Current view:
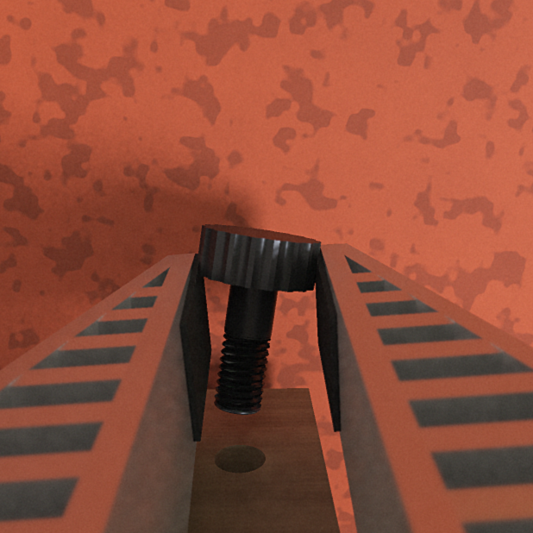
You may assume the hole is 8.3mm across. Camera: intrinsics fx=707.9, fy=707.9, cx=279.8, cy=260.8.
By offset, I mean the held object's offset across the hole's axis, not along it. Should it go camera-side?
Yes.
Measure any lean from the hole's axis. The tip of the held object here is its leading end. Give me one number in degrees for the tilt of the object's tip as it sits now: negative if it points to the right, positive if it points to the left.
+8.2°
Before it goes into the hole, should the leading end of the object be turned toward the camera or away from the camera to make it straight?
away
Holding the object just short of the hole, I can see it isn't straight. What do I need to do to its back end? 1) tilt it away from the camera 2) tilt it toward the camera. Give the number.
2
